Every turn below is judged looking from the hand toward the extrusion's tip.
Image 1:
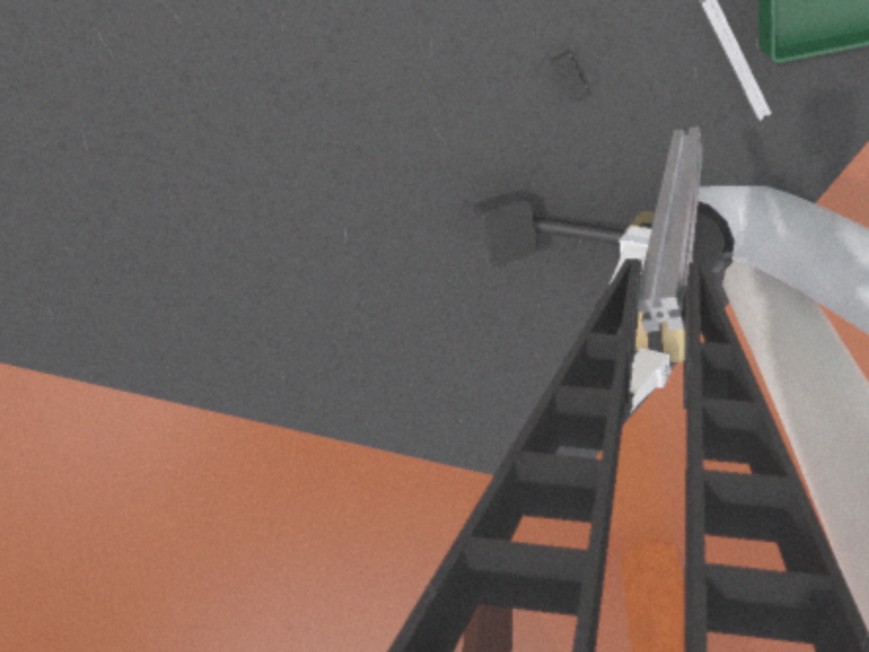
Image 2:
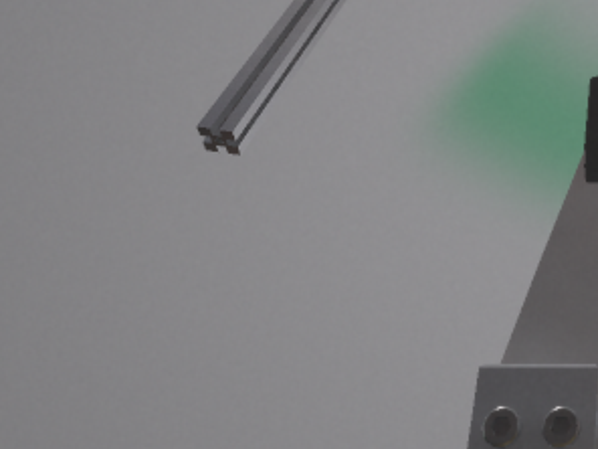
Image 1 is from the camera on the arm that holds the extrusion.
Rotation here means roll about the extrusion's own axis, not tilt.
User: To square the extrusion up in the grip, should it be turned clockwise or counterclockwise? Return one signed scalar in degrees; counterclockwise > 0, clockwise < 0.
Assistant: -15
